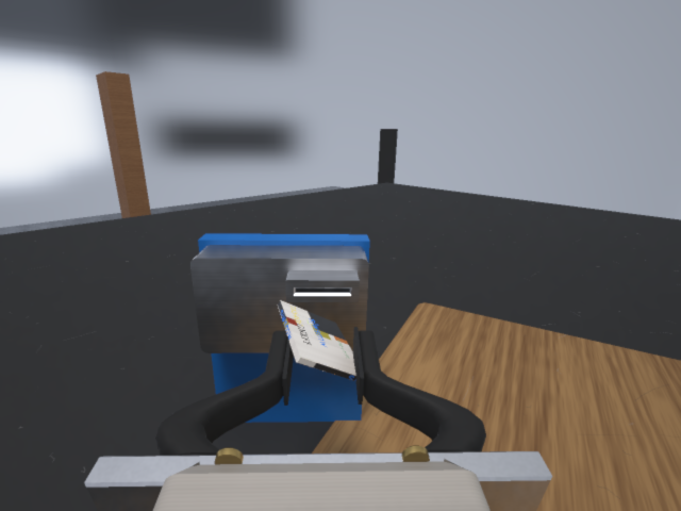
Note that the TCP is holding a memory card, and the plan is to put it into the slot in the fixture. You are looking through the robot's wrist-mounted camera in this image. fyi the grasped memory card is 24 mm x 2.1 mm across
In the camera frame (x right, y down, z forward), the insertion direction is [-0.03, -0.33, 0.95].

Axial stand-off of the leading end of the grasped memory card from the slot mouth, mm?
30 mm
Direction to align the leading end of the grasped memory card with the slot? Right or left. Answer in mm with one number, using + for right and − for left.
6
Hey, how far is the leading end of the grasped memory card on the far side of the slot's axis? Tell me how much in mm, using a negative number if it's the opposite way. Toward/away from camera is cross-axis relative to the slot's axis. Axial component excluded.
-5
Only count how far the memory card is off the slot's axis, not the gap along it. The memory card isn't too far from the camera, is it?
No, it isn't.
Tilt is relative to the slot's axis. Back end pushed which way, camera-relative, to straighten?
Toward the camera.
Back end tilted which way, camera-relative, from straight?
Away from the camera.
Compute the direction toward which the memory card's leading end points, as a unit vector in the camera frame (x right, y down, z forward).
[-0.30, -0.36, 0.88]
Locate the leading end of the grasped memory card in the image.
[307, 313]
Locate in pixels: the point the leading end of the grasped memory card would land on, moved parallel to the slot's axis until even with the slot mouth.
[310, 281]
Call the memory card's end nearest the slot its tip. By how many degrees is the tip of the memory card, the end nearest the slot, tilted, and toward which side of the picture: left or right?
16° to the left
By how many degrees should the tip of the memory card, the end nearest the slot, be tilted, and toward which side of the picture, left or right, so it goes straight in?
16° to the right
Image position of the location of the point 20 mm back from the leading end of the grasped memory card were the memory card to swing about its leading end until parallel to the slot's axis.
[304, 345]
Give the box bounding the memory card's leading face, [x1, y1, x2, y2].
[277, 300, 335, 326]
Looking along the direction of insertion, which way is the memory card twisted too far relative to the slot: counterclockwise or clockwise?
clockwise
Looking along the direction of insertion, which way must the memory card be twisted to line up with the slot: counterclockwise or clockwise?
counterclockwise
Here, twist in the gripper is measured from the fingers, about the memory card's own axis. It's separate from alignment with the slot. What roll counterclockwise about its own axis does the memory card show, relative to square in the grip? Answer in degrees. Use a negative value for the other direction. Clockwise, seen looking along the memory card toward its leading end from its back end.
-32
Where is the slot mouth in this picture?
[322, 291]
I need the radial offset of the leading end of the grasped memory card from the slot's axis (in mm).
7
